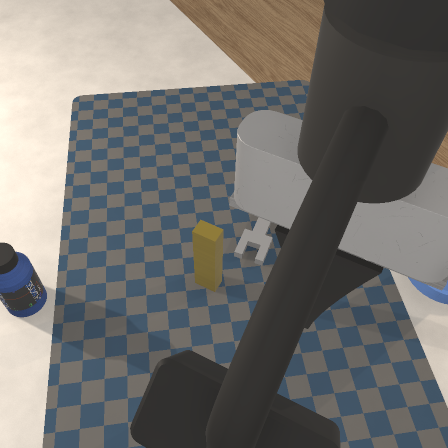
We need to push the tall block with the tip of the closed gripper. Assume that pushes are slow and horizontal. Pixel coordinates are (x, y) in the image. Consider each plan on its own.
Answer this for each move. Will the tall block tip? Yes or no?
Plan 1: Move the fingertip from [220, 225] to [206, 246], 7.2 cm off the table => Yes
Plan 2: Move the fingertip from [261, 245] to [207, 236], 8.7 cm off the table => Yes
